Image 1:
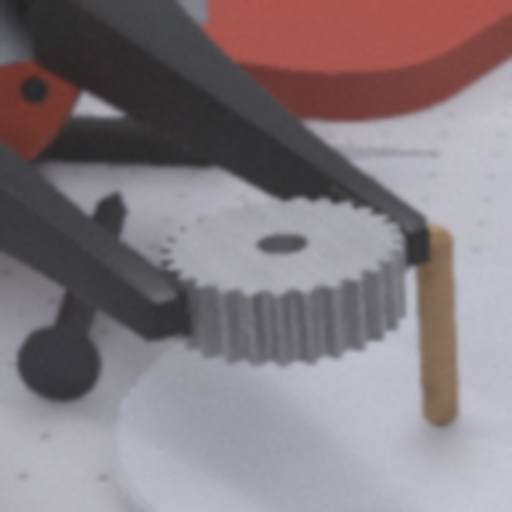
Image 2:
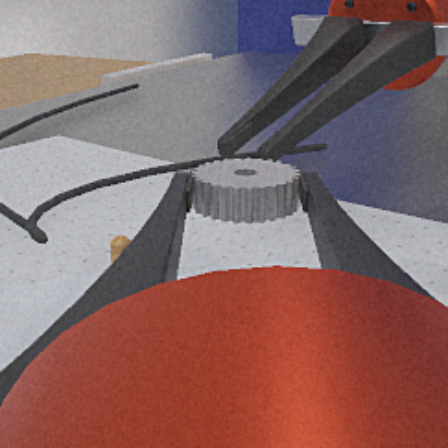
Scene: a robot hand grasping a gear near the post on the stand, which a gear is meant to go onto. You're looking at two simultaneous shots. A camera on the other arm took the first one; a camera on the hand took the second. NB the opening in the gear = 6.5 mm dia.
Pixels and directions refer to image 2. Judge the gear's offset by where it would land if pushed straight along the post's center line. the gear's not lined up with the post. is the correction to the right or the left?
to the left
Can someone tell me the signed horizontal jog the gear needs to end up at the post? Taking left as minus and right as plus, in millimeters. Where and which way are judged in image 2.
-34 mm
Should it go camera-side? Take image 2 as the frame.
Yes.
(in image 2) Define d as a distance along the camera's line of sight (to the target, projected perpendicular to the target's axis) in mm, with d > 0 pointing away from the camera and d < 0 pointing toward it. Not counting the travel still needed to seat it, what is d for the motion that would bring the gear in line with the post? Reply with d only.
-15
